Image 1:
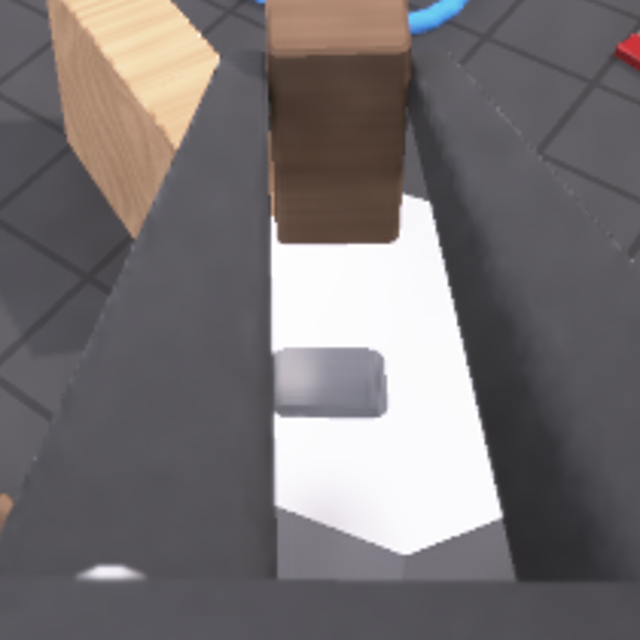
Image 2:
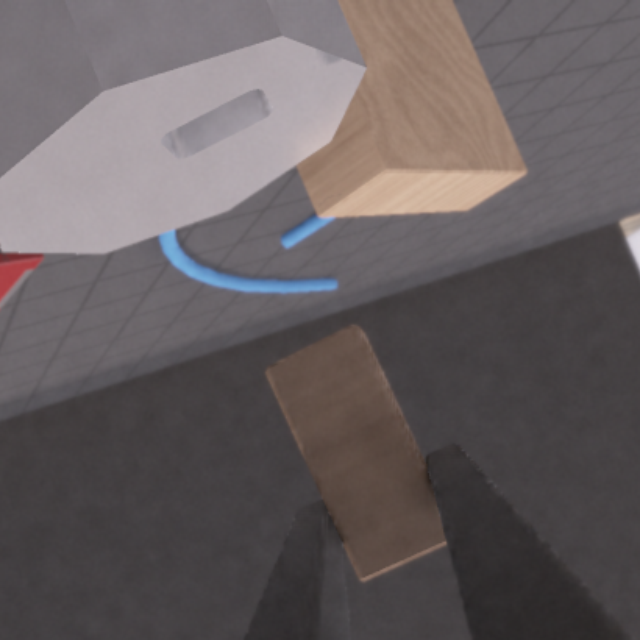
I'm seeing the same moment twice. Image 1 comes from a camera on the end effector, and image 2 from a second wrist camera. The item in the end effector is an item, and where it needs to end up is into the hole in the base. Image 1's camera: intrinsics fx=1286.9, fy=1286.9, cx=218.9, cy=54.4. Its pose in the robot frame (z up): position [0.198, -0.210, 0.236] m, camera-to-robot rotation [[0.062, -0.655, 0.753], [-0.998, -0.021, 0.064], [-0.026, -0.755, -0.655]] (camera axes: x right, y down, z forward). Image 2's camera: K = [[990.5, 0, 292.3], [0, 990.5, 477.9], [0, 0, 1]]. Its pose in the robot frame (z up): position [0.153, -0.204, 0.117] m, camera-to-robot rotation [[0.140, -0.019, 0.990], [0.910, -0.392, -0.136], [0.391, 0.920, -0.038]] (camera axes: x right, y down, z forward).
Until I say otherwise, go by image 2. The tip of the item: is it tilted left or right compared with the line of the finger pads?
Left

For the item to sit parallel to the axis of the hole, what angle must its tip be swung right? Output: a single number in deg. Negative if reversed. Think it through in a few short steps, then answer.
Tip at (315, 350)
30 mm back along its center line: (385, 504)
If it were straight, that would be at (381, 506)
The difference has a component of 4.6 px right
At about 5.72 px/mm, that's 4.6 / 5.72 = 0.8 mm
Its tail end leans asin(0.8 / 30) = 2° that way, so its tip points left
So: 2

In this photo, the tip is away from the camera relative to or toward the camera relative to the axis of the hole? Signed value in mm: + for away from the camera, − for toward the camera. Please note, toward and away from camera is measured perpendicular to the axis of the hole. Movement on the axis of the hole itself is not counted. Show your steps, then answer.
Image 2: tip at (315, 350), hole at (218, 125)
Image 1: tip at (336, 213), hole at (328, 382)
Let g be the gap along the axis, d the offset away from image 2's camera, and s the offset to the right in image 2
s ≈ 0.1 mm
In image 2 it looks 41.1 mm out along the axis: 0.93 g + 0.37 d = 41.1
In image 1 it looks 24.6 mm out along the axis: 0.57 g + 0.82 d + 0.02 s = 24.6
Solving: g = 44.6 mm, d = -1.0 mm
So: -1.0

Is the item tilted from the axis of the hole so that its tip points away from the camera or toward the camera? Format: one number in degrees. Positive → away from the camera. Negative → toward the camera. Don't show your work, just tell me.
4

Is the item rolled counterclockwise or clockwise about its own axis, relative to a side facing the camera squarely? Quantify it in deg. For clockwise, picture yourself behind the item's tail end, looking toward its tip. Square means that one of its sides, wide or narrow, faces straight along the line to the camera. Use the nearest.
6 degrees counterclockwise

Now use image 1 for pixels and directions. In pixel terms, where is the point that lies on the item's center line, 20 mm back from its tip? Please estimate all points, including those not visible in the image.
(336, 124)

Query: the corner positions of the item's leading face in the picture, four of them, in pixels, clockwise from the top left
(279, 186), (390, 183), (396, 242), (280, 245)

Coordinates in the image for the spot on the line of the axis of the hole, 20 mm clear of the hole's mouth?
(332, 310)

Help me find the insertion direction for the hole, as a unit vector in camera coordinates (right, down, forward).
[0.03, 0.76, 0.66]

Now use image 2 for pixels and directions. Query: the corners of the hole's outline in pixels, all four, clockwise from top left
(156, 138), (259, 85), (276, 112), (180, 161)

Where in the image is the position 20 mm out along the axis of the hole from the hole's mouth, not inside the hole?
(261, 226)

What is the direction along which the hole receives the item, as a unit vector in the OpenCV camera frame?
[-0.39, -0.92, 0.04]

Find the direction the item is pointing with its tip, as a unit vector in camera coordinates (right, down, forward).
[-0.41, -0.91, 0.11]

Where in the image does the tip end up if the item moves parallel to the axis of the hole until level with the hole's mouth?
(217, 122)

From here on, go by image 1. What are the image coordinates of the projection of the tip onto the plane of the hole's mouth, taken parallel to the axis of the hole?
(327, 388)
